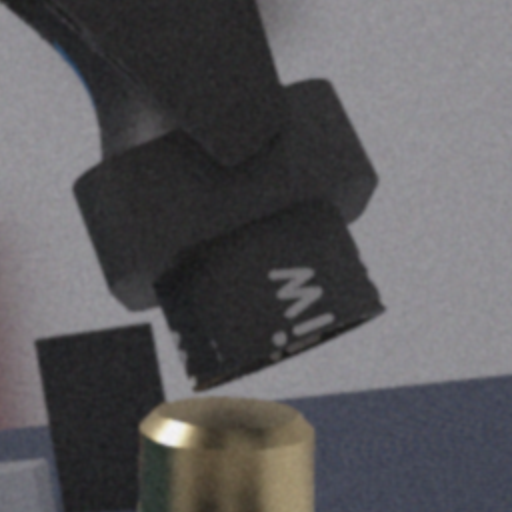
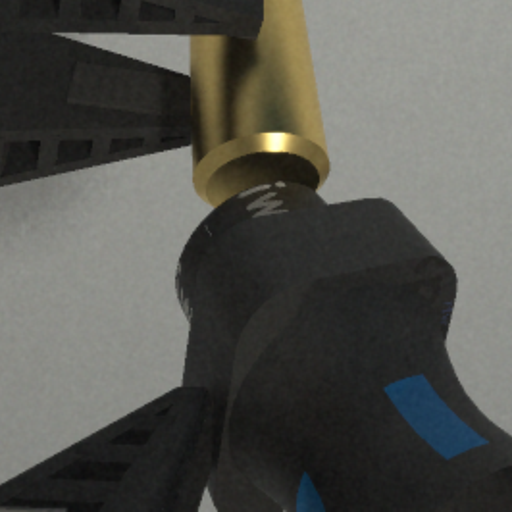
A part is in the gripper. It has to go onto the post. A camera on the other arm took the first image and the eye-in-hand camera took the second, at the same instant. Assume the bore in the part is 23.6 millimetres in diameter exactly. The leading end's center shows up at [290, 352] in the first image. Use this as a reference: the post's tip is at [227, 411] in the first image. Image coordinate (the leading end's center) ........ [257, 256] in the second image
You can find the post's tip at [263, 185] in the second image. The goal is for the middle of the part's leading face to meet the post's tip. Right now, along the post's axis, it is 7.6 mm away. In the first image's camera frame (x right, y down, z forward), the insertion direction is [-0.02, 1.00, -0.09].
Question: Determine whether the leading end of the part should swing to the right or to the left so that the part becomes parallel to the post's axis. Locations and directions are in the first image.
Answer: left
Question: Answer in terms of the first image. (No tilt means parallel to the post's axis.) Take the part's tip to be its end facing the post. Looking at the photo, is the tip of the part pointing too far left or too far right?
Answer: It's pointing too far right.
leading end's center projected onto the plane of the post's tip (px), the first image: [290, 412]
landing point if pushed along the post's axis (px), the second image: [253, 214]
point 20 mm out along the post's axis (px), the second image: [274, 304]
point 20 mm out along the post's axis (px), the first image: [229, 256]
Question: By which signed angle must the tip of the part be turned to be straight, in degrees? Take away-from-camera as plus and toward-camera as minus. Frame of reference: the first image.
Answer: +13°
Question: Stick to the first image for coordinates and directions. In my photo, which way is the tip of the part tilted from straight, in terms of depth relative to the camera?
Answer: Toward the camera
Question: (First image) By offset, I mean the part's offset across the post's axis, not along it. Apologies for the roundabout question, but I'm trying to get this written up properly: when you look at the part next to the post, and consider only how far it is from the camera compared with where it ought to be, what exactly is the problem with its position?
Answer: It's too far from the camera
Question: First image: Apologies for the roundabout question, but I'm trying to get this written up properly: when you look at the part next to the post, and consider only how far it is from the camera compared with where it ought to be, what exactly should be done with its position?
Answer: Move it closer to the camera
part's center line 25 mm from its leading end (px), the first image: [217, 183]
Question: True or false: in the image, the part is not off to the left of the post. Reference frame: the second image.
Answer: False
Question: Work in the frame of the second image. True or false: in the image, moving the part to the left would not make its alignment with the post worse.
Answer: False
